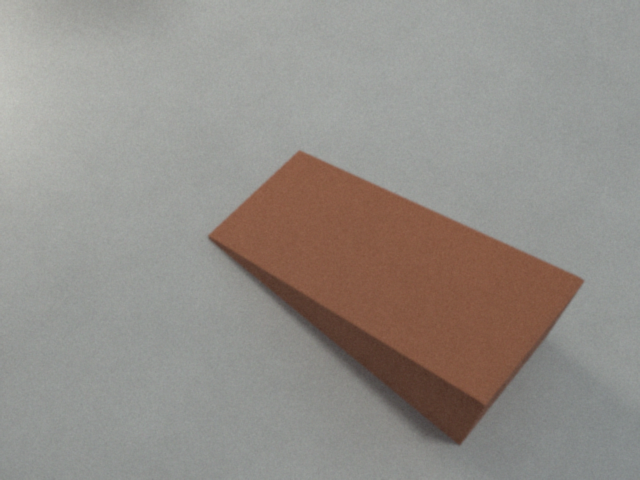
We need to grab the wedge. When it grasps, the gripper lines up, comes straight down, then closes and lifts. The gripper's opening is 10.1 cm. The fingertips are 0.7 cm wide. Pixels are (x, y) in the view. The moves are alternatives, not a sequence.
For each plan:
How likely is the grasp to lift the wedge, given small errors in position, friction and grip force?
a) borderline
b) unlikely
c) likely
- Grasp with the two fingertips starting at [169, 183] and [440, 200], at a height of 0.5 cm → b
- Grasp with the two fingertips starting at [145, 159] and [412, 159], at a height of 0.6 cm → b
